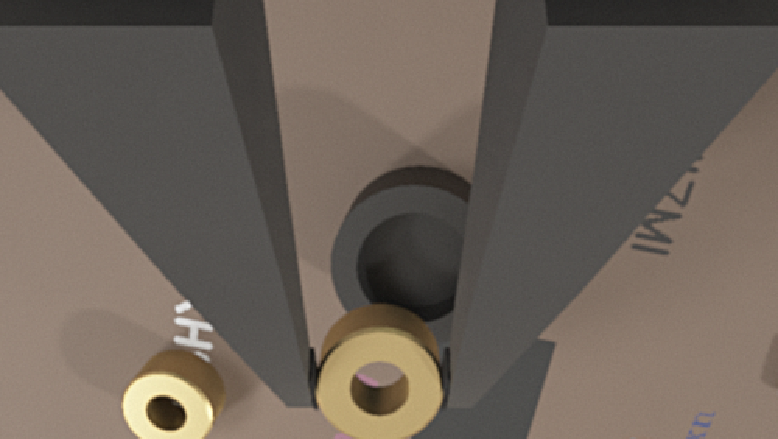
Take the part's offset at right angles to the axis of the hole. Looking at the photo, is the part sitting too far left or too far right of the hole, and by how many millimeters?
Too far left, 3 mm
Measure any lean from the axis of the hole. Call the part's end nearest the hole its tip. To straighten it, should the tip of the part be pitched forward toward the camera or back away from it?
The tip should be pitched forward toward the camera.
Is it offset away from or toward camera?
Away
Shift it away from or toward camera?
Toward
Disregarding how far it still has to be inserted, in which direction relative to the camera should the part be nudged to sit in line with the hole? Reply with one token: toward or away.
toward
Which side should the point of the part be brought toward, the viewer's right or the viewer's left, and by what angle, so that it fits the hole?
The viewer's right, 6°
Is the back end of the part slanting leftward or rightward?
It slants rightward.
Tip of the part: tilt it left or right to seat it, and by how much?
Right by 6°
